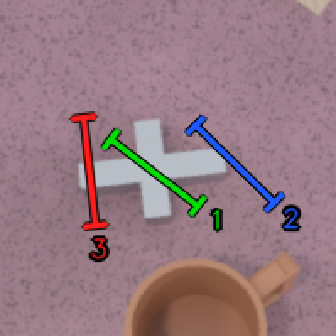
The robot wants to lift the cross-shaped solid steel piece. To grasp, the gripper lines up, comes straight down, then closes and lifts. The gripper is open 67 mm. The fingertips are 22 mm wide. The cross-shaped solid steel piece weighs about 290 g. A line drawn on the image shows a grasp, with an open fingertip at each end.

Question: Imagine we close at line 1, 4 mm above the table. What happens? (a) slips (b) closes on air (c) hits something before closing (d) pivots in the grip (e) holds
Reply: e
